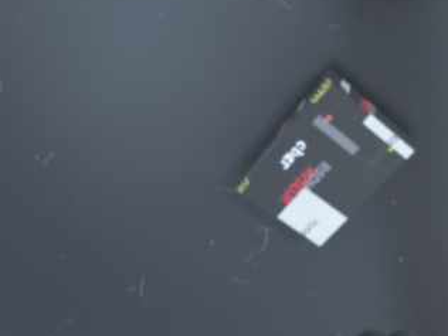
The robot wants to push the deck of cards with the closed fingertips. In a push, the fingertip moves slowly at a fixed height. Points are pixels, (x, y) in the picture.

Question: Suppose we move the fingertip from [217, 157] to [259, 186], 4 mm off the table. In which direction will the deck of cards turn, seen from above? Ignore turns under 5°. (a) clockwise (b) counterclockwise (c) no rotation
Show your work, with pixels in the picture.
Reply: In the picture, it goes mostly right.
The center of mass is at [323, 164].
The push's line passes below the center of mass.
Pushing right, below the center of mass, turns it counterclockwise.
Answer: b
